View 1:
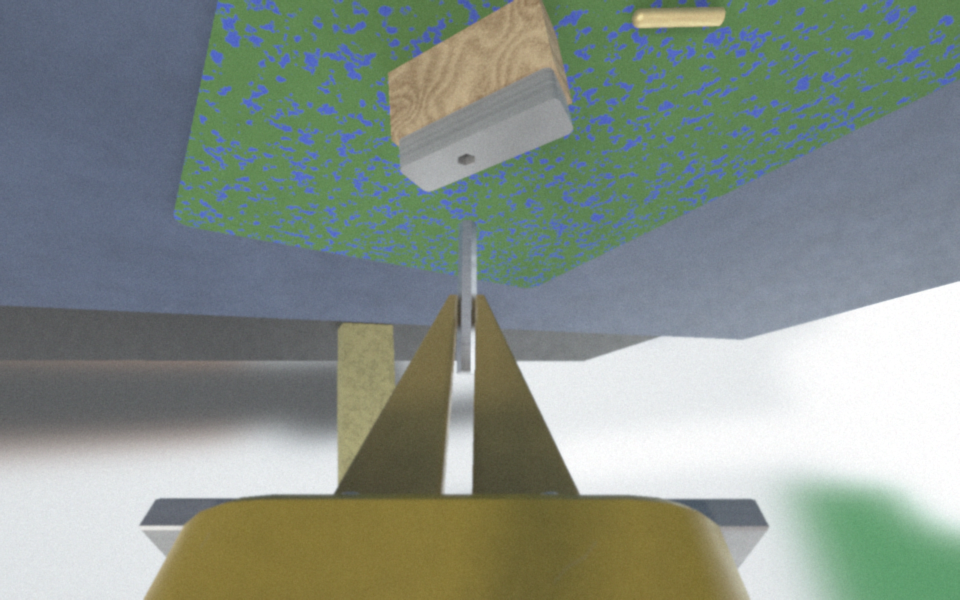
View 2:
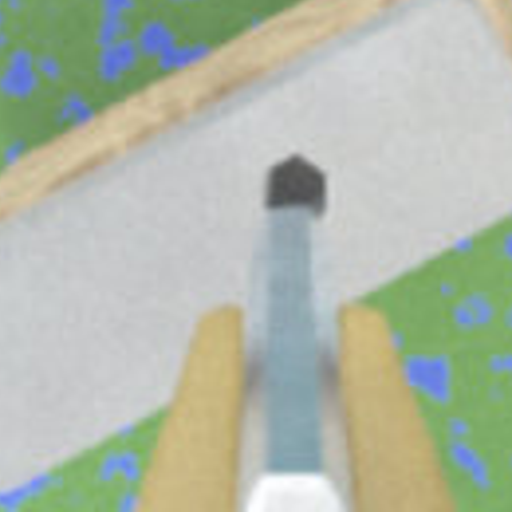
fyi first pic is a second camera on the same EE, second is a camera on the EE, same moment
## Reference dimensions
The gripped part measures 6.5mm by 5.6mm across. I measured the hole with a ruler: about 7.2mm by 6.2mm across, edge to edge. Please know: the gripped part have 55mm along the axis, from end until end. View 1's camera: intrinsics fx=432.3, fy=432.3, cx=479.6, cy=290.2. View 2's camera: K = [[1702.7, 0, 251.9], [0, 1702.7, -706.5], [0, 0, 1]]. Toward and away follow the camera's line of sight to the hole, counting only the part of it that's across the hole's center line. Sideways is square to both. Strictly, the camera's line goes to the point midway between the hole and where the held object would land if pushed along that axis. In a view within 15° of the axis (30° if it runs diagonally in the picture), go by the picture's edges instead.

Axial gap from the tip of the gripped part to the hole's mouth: 26 mm
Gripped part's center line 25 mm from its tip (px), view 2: (291, 344)
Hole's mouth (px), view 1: (466, 160)
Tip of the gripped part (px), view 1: (467, 223)
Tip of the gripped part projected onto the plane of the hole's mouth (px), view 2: (316, 162)
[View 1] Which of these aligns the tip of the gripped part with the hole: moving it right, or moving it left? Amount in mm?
Right, 2 mm
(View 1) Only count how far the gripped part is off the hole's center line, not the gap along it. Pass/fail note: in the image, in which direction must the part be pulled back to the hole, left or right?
Right
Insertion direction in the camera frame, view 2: [0.13, 0.22, 0.97]
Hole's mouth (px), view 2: (295, 192)
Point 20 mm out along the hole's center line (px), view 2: (272, 257)
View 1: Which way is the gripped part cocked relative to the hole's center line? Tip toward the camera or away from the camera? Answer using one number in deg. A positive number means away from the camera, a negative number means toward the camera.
-1
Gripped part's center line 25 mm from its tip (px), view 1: (467, 286)
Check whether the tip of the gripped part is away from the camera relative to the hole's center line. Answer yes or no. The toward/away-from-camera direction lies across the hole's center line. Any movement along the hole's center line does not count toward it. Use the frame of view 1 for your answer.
Yes
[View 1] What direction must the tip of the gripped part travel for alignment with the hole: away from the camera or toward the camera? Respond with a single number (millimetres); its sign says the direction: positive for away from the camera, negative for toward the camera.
-3
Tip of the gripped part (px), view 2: (289, 242)
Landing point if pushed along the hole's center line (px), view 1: (461, 165)
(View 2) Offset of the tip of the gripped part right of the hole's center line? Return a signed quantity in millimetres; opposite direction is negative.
1
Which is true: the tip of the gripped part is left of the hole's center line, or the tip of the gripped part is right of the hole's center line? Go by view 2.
Right
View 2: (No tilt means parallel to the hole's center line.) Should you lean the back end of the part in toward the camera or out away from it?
away
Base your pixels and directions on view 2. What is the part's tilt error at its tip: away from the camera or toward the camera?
The tip is off by 4° away from the camera.
